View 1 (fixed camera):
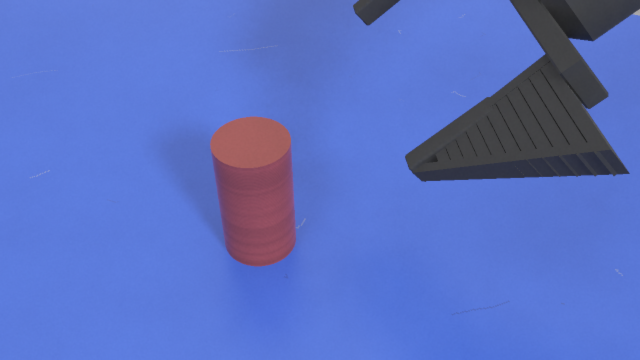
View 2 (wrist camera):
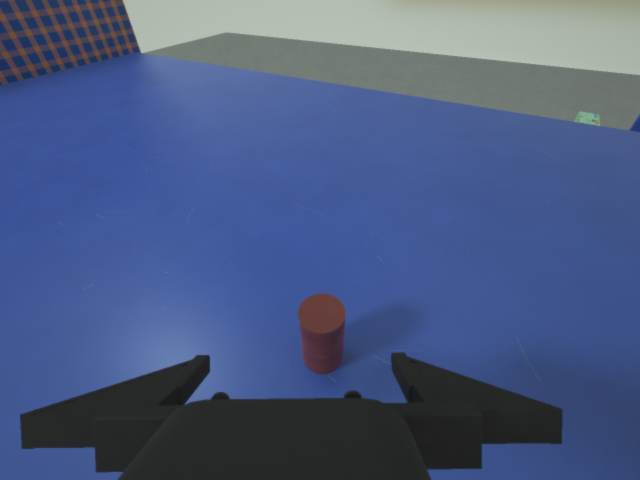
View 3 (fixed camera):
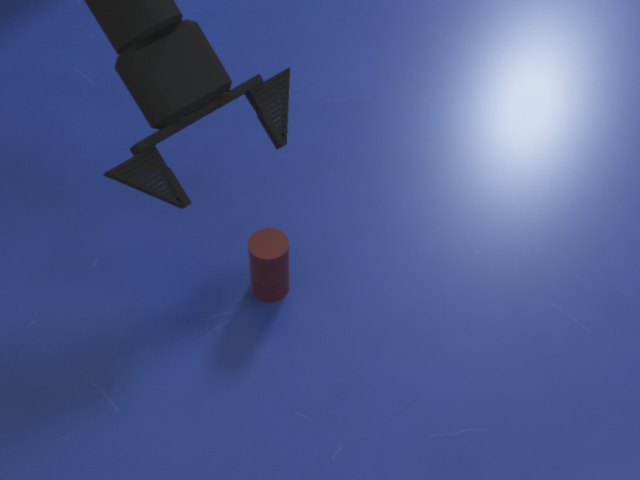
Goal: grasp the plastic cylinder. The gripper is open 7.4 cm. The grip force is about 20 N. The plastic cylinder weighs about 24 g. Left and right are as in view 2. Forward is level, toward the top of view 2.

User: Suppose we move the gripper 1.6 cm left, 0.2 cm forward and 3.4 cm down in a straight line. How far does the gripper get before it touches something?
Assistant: All the way
